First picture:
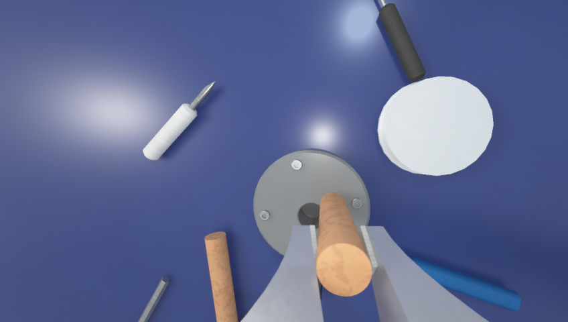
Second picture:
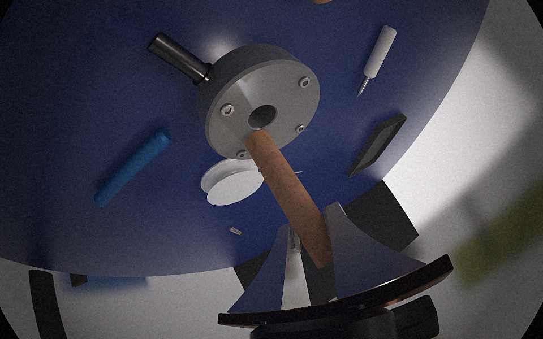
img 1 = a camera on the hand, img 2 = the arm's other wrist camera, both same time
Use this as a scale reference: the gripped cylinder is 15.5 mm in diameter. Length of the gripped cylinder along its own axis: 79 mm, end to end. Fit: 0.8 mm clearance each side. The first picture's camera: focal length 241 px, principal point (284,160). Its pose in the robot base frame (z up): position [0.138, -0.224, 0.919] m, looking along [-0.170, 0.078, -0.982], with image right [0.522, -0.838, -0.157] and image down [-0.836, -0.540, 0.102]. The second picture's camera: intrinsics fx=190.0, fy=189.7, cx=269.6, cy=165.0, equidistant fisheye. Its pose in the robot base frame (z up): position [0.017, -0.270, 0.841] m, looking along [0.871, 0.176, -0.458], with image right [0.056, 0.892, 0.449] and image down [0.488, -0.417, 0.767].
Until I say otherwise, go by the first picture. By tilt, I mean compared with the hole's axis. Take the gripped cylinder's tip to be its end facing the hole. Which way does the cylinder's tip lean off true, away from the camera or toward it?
Away
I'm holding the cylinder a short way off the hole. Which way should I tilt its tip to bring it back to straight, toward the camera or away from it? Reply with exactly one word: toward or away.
toward
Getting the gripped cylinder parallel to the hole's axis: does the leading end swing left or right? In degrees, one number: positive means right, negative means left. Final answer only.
0
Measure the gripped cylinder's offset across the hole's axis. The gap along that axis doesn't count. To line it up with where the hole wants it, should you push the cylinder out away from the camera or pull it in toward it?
Push out
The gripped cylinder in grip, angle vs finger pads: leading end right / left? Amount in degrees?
10° right
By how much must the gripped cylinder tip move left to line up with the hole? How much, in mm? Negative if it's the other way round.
+12.9
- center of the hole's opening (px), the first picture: (311,216)
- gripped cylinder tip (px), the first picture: (333,204)
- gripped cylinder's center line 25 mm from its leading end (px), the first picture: (334,216)
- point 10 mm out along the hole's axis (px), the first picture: (310,222)
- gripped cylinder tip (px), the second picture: (256,139)
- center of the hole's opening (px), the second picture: (262,117)
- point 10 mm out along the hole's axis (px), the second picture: (271,129)
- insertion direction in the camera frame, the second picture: [-0.45, -0.77, 0.46]
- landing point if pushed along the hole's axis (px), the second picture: (255,137)
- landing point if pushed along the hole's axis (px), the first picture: (332,204)
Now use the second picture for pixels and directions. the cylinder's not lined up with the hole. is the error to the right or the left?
to the left
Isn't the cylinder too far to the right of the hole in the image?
No
